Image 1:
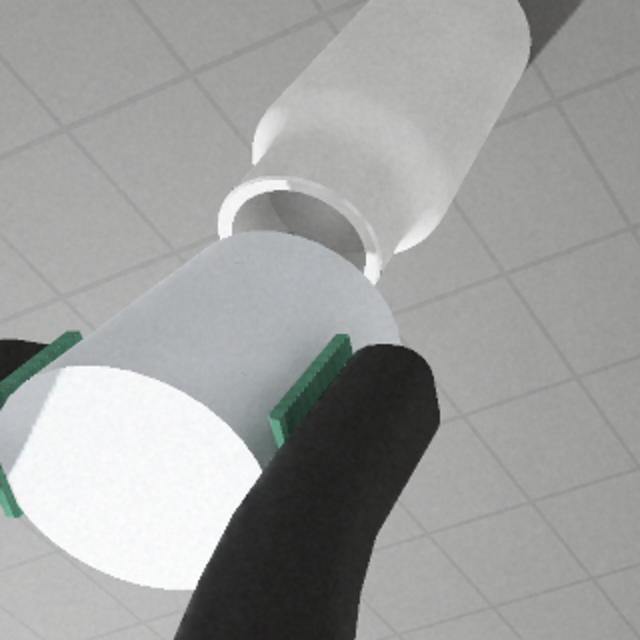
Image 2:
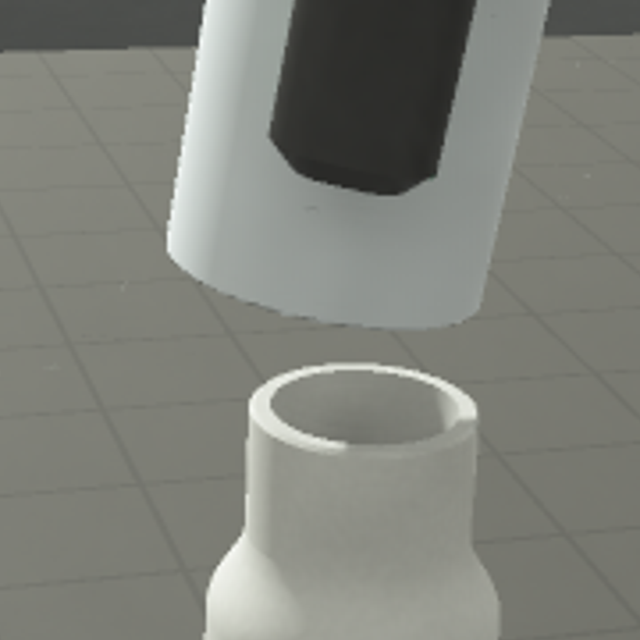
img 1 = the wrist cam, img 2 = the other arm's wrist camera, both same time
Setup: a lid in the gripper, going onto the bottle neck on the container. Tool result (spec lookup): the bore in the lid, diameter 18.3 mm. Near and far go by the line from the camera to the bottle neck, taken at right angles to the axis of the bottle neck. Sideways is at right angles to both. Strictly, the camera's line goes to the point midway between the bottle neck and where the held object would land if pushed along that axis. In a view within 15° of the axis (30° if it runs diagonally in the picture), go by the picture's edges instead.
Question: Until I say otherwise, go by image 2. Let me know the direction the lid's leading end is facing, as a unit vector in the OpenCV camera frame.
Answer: [-0.19, 0.89, 0.41]

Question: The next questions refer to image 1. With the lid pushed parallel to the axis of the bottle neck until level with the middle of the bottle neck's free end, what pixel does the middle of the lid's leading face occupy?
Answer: (331, 272)

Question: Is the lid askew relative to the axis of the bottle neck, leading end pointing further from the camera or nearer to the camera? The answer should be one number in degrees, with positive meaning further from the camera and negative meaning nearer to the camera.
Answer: 4

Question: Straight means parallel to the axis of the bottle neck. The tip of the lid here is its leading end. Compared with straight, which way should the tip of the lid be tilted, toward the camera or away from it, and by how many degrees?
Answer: Toward the camera, 4°

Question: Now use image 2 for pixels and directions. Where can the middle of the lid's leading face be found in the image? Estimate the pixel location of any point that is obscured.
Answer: (323, 274)

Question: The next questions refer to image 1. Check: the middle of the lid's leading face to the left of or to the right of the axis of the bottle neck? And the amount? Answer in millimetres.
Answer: Right, 4.0 mm

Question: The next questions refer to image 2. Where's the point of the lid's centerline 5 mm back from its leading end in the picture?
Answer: (336, 205)

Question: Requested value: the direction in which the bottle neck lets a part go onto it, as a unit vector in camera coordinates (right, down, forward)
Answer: [-0.05, 0.89, 0.46]

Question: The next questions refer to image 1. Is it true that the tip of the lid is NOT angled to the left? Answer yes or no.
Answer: yes

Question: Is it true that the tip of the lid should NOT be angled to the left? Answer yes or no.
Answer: no

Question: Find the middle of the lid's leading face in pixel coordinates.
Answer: (293, 330)

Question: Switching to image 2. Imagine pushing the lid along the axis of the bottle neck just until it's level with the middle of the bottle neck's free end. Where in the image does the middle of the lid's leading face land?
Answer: (316, 416)

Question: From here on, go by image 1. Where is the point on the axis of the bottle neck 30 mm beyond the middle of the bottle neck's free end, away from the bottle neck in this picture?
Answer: (165, 432)

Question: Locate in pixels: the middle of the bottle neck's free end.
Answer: (299, 246)

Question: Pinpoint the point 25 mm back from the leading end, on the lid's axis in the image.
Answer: (145, 474)

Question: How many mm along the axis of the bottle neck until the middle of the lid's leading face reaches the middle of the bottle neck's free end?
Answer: 10.7 mm

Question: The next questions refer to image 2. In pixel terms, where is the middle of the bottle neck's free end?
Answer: (365, 406)

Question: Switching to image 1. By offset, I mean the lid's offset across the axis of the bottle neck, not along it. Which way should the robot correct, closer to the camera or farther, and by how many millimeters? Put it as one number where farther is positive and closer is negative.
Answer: -0.9 mm

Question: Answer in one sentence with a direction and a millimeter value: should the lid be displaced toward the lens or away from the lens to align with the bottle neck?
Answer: It should be displaced 0.9 mm toward the lens.
